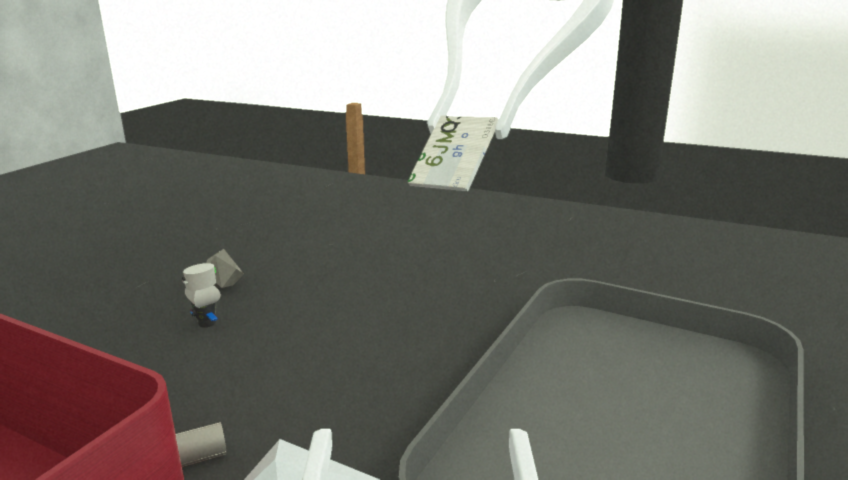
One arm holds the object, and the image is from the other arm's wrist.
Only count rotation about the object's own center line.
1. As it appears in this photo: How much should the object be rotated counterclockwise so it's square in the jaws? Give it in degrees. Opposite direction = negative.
-6.9
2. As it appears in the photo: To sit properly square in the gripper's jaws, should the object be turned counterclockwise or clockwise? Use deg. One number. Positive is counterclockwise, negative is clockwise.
-6.9
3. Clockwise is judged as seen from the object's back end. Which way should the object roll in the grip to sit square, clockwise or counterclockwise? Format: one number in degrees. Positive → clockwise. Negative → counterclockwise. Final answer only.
-6.9
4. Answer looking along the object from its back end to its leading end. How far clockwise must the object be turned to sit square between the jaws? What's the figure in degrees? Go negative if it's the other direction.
-6.9
